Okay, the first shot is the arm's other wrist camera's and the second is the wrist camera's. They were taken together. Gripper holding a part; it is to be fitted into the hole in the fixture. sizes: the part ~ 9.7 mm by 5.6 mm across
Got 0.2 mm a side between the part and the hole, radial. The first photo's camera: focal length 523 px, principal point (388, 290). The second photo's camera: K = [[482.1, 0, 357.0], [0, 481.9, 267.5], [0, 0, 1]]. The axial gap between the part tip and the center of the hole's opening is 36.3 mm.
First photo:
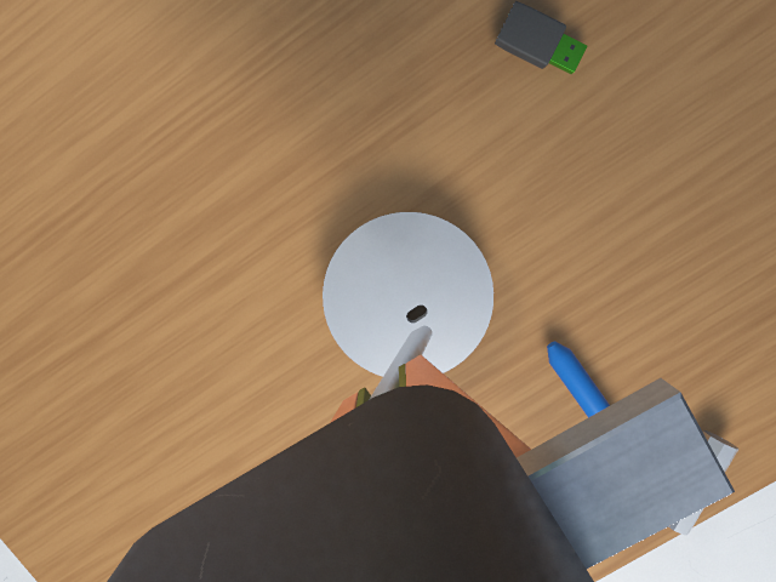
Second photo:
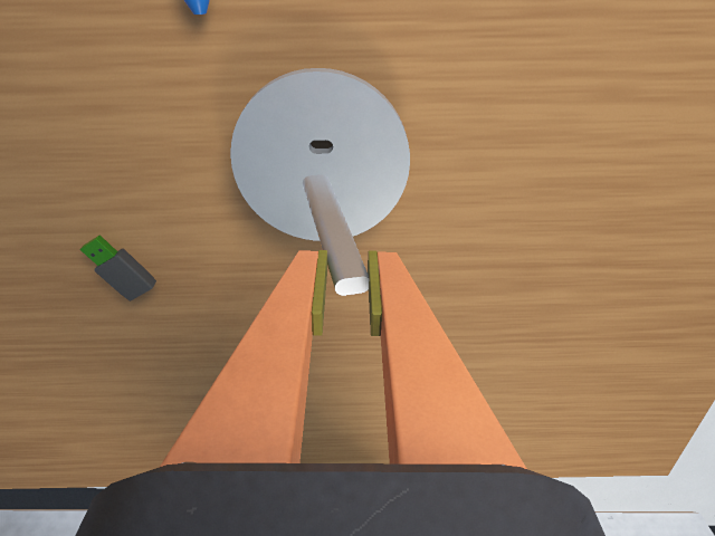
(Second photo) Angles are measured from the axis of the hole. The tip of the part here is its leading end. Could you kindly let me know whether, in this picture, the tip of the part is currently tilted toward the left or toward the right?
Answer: The tip is tilted toward the left.

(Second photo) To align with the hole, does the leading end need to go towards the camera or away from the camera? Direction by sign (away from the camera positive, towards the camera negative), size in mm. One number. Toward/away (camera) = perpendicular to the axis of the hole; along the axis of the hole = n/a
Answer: 0.7

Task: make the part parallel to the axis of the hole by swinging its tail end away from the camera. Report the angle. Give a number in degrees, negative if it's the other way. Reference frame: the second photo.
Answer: -0.5

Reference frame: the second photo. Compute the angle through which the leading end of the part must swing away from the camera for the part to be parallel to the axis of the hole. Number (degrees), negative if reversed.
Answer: 0.5
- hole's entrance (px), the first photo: (416, 314)
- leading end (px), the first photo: (420, 335)
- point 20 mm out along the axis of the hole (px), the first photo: (418, 324)
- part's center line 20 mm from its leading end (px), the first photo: (410, 353)
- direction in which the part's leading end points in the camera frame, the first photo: [0.24, -0.24, 0.94]
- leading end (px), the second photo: (315, 182)
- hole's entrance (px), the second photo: (321, 146)
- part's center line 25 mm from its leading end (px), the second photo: (328, 218)
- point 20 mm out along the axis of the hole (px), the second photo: (318, 166)
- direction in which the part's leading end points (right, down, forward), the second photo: [-0.23, -0.59, 0.77]
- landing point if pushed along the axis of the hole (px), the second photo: (321, 145)
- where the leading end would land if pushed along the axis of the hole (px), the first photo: (417, 315)

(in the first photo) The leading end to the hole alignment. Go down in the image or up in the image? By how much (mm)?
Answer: 0.6 mm up
